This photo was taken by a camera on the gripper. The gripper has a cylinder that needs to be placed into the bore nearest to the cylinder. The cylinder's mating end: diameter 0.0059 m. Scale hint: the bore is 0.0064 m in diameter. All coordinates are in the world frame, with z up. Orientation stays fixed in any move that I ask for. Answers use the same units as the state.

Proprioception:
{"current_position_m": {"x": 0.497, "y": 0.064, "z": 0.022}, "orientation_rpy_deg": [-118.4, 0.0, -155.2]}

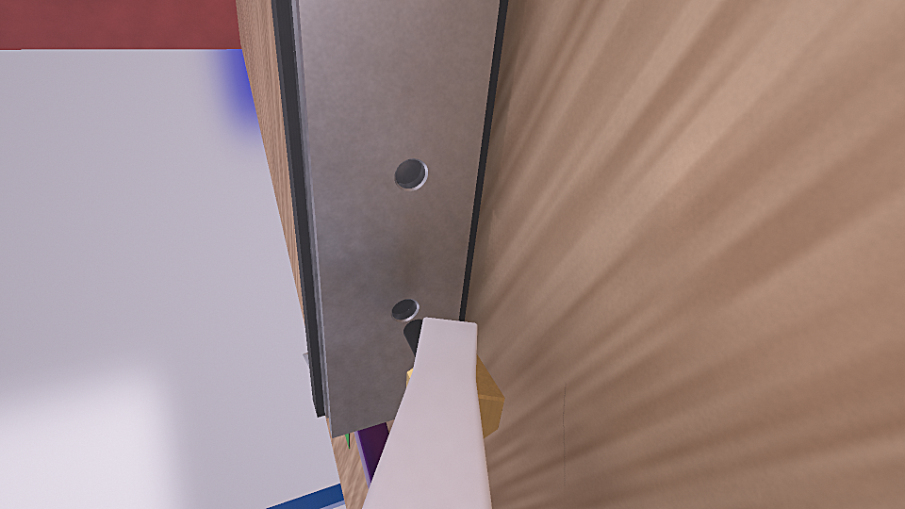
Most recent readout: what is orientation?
[-118.4, 0.0, -155.2]

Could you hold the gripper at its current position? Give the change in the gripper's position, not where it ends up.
{"x": 0.000, "y": 0.000, "z": 0.000}
